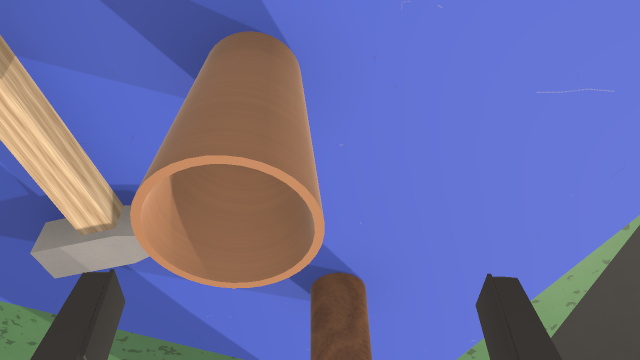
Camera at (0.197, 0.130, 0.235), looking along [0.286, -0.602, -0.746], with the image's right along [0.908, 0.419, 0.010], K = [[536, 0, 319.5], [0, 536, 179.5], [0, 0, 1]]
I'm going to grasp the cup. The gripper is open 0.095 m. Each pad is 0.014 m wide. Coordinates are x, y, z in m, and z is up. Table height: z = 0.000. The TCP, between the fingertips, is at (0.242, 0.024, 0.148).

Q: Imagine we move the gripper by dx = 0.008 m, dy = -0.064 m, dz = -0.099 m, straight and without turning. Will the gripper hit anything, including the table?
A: Yes.

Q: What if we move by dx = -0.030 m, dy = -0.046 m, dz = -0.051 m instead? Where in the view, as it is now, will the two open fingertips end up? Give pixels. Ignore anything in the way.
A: (49, 221) and (307, 225)

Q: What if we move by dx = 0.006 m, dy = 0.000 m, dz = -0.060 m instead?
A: (184, 150) and (456, 155)

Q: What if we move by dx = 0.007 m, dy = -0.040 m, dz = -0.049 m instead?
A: (151, 244) and (402, 248)

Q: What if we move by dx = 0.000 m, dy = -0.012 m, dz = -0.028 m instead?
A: (137, 233) and (437, 237)
